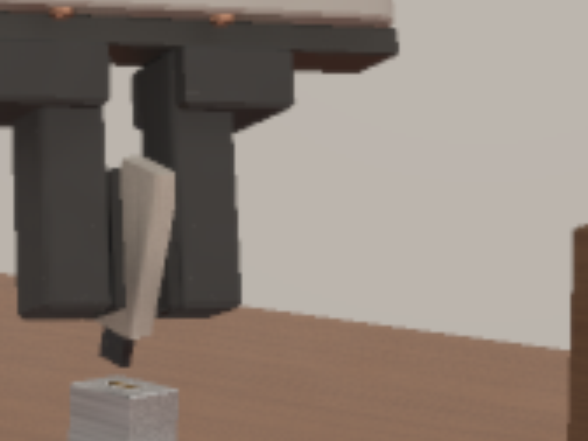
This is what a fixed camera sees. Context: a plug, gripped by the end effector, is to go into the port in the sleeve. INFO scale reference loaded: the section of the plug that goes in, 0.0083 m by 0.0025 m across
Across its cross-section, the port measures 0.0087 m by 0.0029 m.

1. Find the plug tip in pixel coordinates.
(114, 361)

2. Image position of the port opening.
(124, 385)

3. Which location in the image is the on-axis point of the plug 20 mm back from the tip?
(131, 263)

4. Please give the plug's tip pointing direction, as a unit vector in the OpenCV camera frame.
[-0.19, 0.97, 0.13]

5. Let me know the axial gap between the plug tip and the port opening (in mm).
3.8

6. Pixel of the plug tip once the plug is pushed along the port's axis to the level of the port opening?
(113, 380)

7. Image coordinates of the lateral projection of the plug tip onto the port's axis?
(124, 365)

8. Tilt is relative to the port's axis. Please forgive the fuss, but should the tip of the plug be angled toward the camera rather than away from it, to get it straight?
Yes

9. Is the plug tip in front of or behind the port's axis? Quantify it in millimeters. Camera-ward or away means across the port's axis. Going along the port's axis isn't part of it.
Unclear from this view: probably between 7.0 mm in front and 8.0 mm behind. I'd look again from closer, or from another side.

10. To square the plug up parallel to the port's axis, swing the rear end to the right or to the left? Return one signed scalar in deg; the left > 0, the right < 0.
8

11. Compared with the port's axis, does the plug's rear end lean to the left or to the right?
right

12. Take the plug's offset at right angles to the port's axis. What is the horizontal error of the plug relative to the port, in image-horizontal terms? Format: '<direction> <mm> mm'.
left 2.1 mm

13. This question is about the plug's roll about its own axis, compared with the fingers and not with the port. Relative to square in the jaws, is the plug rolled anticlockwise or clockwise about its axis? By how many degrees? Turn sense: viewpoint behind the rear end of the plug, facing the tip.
Can't tell exactly from this view: probably between 16° clockwise and 23° anticlockwise. I'd look again from closer, or from another side.

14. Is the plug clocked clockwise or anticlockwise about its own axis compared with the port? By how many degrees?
Can't tell exactly from this view: probably between 12° clockwise and 26° anticlockwise. A closer look or another angle would help.
